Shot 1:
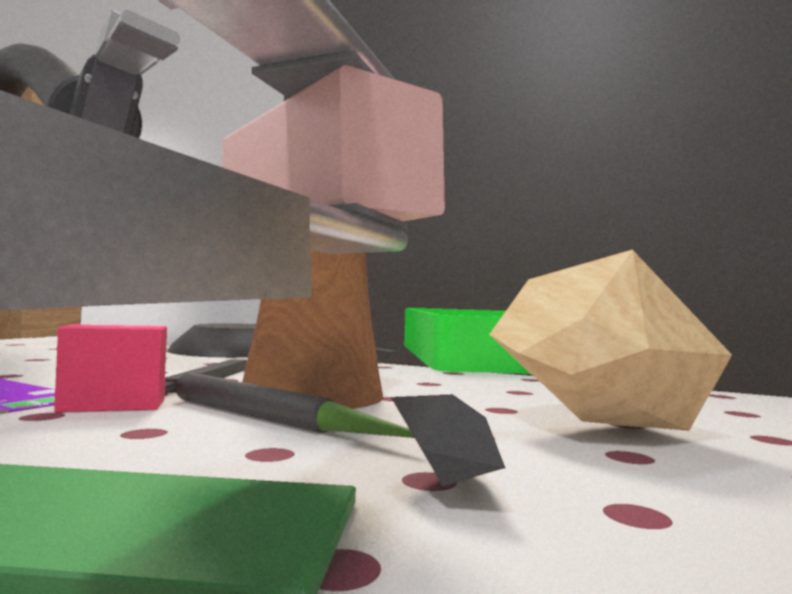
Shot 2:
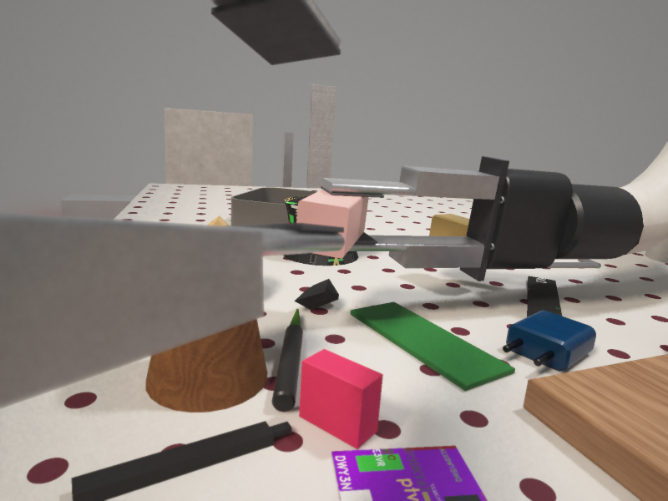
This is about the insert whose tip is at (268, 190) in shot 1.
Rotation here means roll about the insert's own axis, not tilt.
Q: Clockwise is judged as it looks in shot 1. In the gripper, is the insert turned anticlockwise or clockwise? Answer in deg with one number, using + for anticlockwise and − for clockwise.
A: 0
